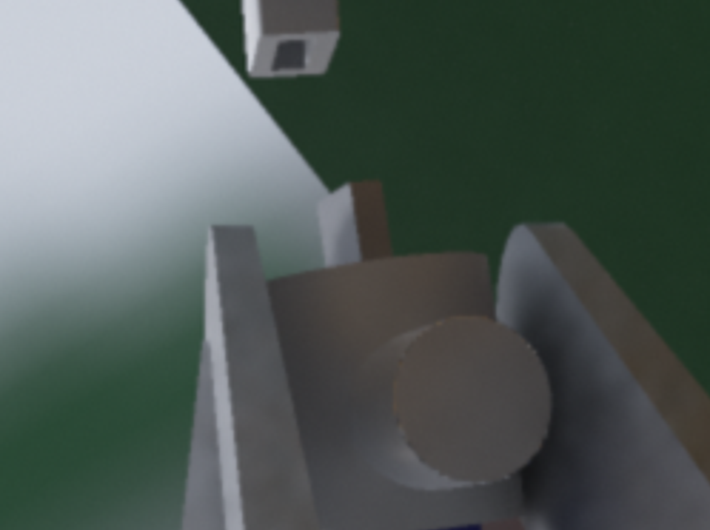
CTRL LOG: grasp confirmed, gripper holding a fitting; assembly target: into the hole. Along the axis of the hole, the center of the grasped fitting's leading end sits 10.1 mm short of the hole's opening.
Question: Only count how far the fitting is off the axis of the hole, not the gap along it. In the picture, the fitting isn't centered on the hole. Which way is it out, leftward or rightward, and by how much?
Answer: Rightward, 3.3 mm
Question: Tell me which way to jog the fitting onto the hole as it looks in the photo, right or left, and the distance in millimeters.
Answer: Left, 3.3 millimeters
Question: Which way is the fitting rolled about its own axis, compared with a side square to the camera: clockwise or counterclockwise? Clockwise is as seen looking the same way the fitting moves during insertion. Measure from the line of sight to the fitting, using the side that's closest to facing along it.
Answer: Clockwise
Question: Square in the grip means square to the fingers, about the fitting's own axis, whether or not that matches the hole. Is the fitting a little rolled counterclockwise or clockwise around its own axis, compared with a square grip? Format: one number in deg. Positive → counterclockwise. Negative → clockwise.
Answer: -12
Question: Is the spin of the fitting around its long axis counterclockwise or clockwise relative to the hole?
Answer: Clockwise
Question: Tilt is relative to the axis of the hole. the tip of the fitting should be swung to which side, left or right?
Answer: right
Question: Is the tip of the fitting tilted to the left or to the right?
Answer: The tip is tilted to the left.
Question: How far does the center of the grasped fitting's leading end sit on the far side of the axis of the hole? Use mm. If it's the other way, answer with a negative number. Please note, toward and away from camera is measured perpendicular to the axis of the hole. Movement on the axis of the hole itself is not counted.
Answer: 3.9
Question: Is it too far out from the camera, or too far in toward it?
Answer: Too far out from the camera, 3.9 mm.
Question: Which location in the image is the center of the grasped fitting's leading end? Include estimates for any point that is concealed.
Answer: [347, 191]
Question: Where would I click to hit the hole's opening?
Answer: [292, 55]
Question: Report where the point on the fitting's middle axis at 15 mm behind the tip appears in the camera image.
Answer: [377, 384]
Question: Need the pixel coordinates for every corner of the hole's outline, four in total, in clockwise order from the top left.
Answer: [278, 41], [316, 38], [306, 68], [270, 71]
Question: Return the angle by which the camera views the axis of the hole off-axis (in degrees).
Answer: 75°
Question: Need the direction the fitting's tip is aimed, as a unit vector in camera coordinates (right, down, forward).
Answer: [-0.13, -0.98, 0.14]
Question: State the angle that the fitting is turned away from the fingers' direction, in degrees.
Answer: 65°
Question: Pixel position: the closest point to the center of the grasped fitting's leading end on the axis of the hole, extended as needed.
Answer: [303, 185]
